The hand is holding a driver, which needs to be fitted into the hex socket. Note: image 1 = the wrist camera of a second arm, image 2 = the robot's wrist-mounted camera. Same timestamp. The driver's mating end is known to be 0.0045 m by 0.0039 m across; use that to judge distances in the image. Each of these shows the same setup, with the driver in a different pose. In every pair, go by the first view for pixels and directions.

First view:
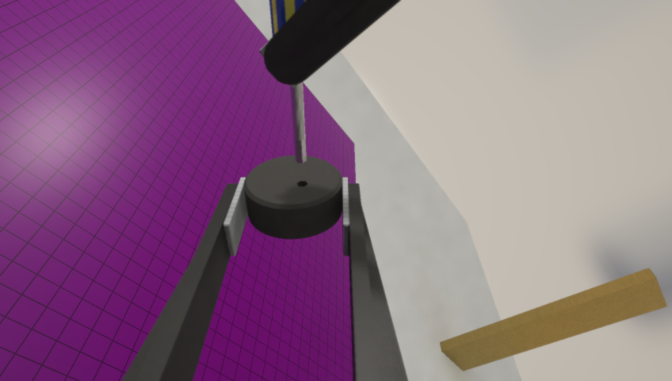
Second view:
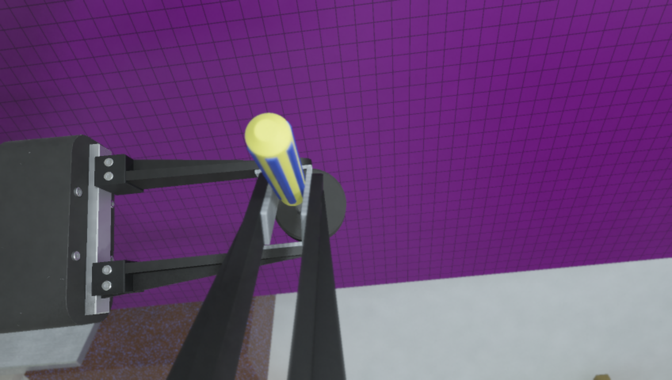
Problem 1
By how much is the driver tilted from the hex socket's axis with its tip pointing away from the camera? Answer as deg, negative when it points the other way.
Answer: 0
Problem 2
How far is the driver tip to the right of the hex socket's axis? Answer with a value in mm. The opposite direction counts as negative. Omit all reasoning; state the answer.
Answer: 0.0
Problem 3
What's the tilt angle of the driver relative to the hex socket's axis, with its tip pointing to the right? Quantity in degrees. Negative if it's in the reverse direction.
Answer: 0
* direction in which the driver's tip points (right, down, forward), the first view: [0.00, 0.82, 0.57]
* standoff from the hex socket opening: 10.5 mm

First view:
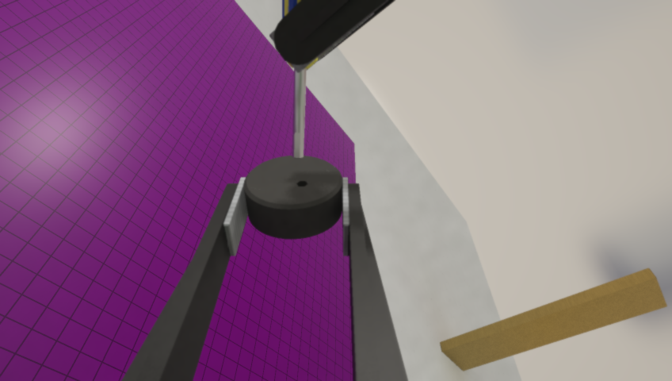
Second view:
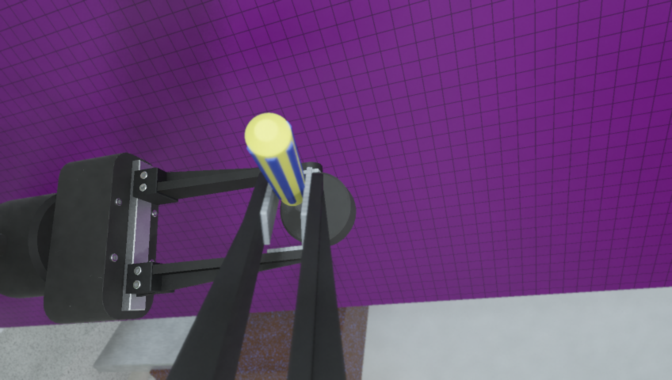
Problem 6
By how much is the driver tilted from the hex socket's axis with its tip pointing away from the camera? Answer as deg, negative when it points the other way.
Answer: -14
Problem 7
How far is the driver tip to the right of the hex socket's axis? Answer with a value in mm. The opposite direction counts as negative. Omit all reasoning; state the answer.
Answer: -1.1
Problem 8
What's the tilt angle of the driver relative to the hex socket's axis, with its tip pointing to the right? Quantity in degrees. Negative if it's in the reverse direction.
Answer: -5
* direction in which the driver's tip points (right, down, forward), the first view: [-0.06, 0.93, 0.35]
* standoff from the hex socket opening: 11.9 mm
